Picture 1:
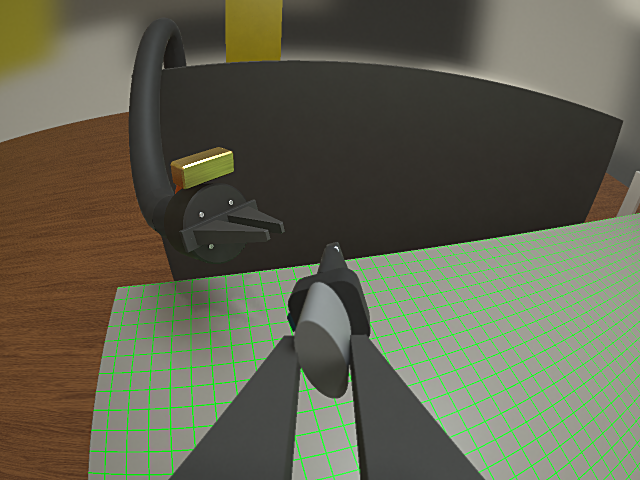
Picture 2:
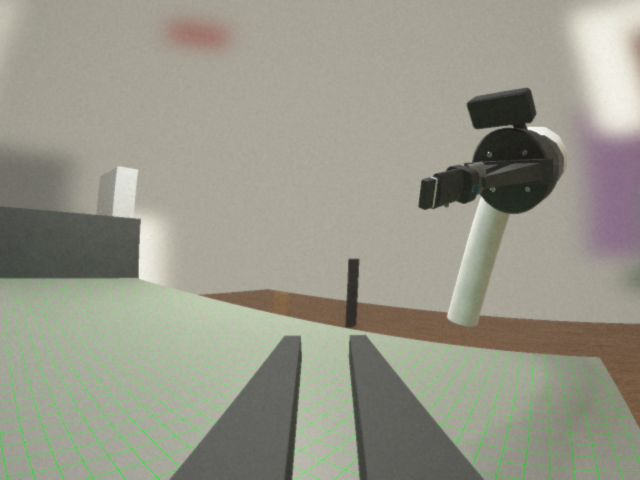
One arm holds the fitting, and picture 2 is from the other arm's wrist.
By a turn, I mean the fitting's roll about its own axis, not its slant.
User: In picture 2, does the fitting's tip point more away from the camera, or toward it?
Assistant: Toward
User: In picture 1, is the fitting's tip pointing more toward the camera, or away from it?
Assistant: Away
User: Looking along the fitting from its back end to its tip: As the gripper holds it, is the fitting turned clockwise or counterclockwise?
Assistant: Counterclockwise
